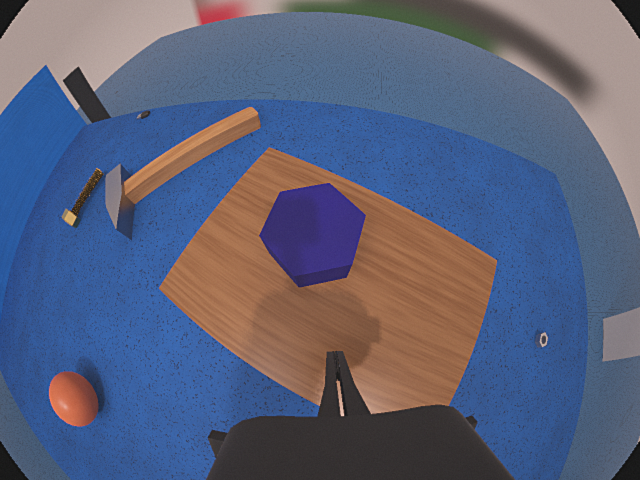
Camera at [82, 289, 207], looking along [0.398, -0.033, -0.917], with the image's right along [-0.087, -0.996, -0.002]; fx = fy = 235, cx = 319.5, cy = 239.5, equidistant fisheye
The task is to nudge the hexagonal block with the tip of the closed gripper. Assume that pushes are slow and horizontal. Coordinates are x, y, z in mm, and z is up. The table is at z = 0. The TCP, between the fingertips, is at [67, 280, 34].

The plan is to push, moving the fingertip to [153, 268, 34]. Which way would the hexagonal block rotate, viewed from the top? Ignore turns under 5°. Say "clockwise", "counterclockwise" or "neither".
counterclockwise

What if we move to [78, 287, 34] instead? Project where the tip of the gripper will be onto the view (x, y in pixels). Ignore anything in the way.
[323, 340]

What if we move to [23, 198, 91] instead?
[487, 402]
